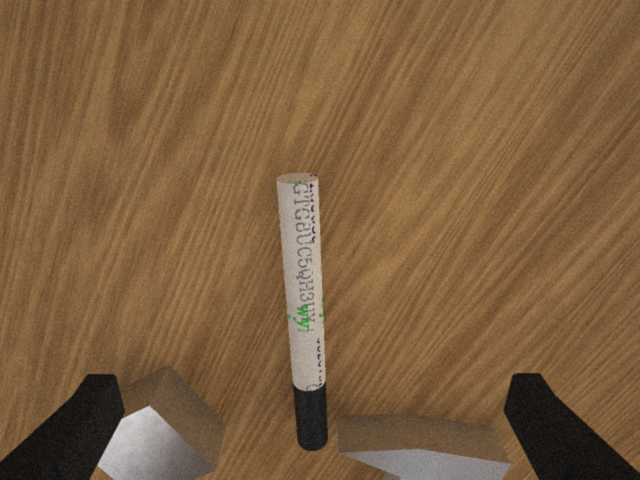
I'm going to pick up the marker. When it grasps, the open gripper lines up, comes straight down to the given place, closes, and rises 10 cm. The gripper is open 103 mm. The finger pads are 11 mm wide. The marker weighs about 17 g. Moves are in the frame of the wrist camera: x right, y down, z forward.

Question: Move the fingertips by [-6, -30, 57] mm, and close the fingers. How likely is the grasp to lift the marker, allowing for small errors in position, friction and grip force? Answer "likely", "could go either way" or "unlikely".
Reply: unlikely
